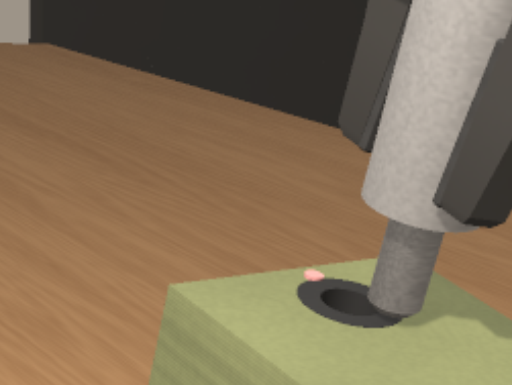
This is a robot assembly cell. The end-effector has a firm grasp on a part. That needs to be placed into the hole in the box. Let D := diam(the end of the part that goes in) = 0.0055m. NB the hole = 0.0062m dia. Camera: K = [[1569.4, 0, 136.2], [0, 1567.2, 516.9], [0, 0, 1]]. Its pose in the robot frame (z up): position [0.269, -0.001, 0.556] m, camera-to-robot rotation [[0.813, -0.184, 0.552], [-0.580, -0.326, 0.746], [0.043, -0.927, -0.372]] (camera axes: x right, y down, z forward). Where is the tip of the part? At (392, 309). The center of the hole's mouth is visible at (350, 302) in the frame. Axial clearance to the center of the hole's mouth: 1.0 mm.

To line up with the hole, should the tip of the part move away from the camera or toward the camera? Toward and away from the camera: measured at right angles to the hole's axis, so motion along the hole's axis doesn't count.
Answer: Away
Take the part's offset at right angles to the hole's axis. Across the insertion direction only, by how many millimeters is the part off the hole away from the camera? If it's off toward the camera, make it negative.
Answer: -1.3 mm
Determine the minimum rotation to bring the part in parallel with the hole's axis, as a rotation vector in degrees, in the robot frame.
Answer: [0, 0, 0]
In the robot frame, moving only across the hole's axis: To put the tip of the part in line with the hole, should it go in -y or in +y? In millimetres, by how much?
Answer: 3.9 mm +y
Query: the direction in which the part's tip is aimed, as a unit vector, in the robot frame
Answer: [0.00, 0.23, -0.97]
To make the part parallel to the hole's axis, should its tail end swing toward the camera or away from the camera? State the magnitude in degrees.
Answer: 0 deg
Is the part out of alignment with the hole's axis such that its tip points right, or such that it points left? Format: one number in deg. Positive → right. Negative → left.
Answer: 0
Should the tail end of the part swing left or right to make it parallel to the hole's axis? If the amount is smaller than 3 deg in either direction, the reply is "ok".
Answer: ok
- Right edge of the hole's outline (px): (379, 310)
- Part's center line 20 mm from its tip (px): (448, 116)
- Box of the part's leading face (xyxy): [373, 300, 411, 318]
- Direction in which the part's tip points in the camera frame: [-0.17, 0.83, 0.53]
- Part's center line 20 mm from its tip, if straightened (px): (448, 116)
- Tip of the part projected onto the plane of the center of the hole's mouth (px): (389, 318)
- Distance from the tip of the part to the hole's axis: 4.4 mm
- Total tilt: 0 deg
